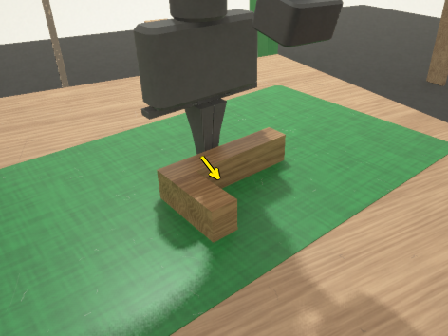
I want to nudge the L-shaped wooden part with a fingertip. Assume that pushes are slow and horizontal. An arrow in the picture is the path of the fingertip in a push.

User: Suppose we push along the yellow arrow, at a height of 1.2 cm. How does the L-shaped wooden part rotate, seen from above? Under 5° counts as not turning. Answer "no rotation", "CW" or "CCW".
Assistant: no rotation
